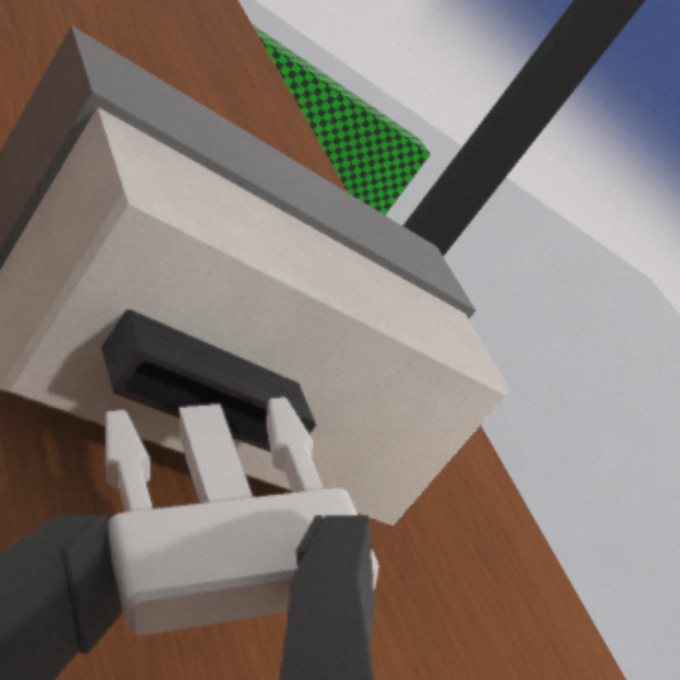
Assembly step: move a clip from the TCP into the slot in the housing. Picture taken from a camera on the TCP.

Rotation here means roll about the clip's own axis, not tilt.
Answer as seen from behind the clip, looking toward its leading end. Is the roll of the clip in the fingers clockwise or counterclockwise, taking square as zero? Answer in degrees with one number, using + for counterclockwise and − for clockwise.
-14

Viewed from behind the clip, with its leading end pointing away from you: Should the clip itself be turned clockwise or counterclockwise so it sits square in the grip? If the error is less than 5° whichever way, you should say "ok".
counterclockwise

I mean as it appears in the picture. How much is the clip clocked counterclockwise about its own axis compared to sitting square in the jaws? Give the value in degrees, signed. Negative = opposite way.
-14
